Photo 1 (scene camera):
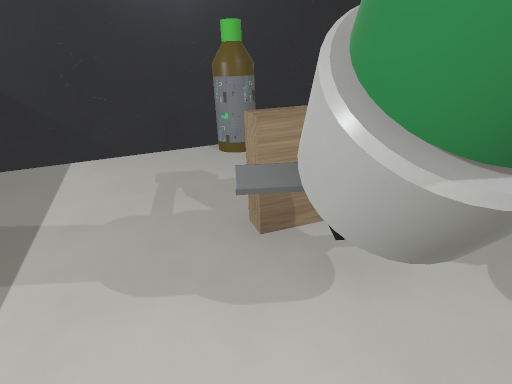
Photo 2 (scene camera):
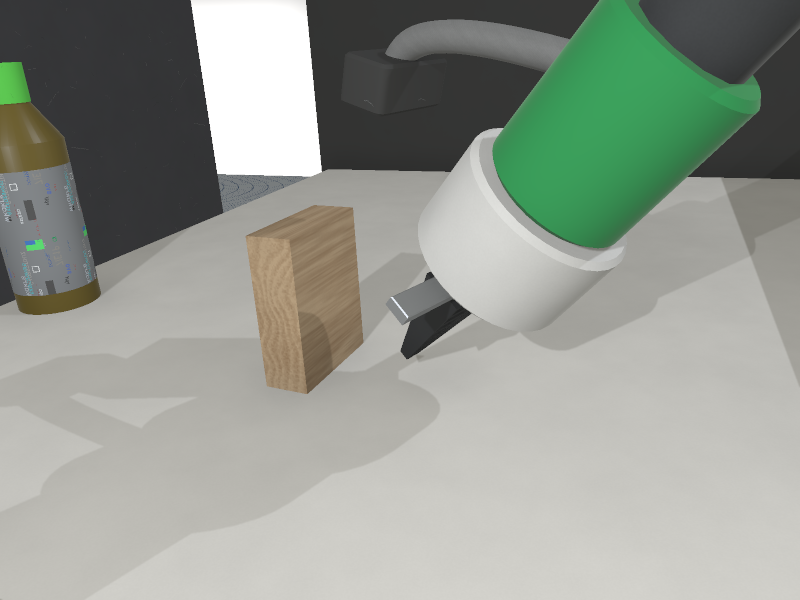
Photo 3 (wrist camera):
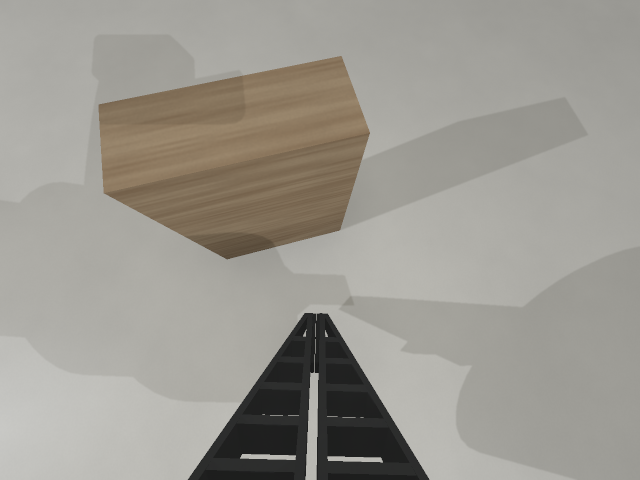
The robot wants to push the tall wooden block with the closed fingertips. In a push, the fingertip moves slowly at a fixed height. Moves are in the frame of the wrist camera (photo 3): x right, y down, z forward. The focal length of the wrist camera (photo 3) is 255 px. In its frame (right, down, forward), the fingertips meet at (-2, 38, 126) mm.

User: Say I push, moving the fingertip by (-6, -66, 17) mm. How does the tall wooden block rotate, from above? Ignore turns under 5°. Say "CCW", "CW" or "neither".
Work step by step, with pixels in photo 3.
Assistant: The push goes from (316, 318) to (305, 191).
In photo 3, it goes mostly up.
The center of mass is at (265, 191). Projected to the push's height, it's at (276, 216).
The push's line passes right of the center of mass.
Pushing up, right of the center of mass, turns it counterclockwise.
Answer: CCW

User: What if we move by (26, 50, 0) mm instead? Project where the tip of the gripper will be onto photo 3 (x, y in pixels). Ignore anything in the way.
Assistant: (369, 418)
